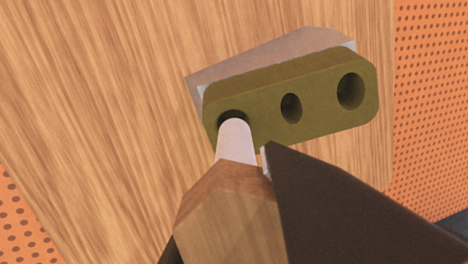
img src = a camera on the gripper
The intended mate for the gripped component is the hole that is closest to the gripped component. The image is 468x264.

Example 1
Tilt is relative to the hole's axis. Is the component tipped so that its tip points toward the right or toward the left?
Its tip points toward the right.
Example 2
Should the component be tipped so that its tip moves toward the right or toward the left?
Its tip should move toward the left.
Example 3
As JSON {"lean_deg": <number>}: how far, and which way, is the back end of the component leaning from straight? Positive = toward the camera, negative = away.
{"lean_deg": 12}
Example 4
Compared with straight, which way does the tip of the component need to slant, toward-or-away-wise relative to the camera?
Toward the camera
